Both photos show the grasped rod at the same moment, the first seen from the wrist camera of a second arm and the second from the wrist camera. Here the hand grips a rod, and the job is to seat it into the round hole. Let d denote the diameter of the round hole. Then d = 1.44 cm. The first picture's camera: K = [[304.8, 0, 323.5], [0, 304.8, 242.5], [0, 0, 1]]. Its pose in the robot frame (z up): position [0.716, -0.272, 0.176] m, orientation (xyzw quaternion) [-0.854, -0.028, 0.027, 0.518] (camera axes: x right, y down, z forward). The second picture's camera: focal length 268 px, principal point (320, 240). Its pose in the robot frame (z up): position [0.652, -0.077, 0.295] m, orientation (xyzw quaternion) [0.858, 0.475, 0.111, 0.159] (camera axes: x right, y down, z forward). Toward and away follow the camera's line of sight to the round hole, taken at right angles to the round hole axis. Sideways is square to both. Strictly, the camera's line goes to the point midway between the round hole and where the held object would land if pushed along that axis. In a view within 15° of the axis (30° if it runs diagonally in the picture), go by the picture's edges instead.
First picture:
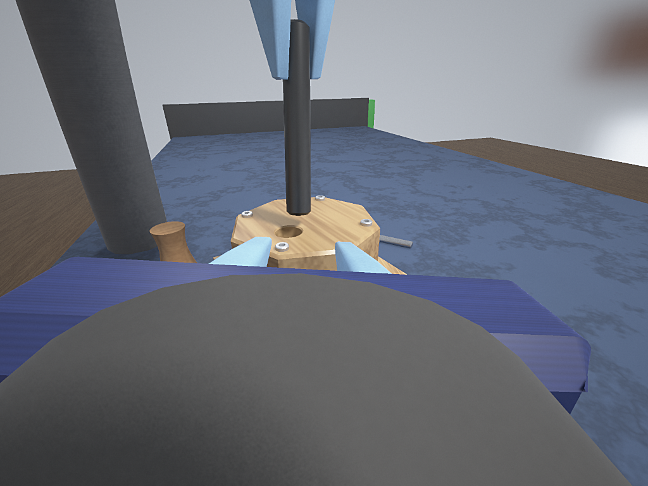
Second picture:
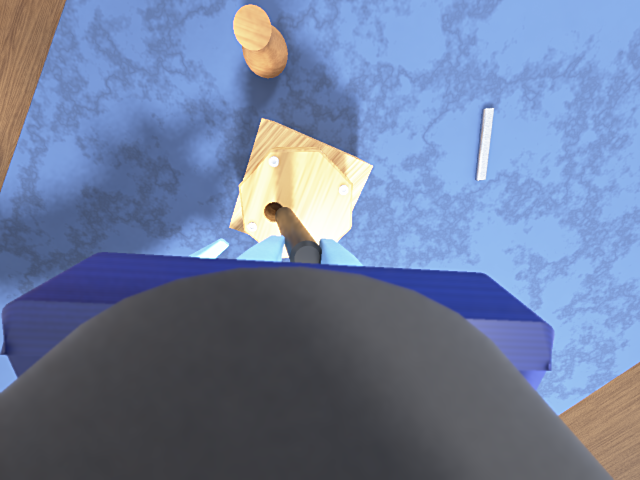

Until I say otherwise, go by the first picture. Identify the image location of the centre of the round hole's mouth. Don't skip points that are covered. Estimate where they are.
(288, 231)

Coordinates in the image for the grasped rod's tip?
(298, 214)

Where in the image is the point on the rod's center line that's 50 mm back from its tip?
(297, 114)

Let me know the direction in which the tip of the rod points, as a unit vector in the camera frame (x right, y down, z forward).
[0.00, 0.96, 0.26]

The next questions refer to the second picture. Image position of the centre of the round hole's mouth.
(273, 212)

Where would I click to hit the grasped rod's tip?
(284, 216)

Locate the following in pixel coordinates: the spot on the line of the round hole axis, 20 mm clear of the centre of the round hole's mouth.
(270, 220)

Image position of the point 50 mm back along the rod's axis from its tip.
(293, 233)

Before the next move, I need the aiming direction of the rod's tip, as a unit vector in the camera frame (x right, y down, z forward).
[-0.22, -0.27, 0.94]

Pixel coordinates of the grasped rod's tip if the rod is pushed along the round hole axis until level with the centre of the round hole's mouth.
(285, 213)

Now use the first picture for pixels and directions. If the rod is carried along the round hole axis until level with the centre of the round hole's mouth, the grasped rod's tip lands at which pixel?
(299, 226)

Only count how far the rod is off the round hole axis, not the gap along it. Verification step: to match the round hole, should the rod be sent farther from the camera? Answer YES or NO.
NO

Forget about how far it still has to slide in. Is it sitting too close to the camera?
No

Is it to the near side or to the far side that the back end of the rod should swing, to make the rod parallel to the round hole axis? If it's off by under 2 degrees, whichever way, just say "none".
near side

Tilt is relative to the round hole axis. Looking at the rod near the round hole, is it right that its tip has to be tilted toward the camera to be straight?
No

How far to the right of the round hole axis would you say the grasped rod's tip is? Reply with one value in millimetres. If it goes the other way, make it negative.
6.1

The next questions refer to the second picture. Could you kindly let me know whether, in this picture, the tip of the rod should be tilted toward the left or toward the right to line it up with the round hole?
The tip should be tilted toward the right.

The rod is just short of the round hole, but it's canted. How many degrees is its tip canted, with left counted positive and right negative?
+8°
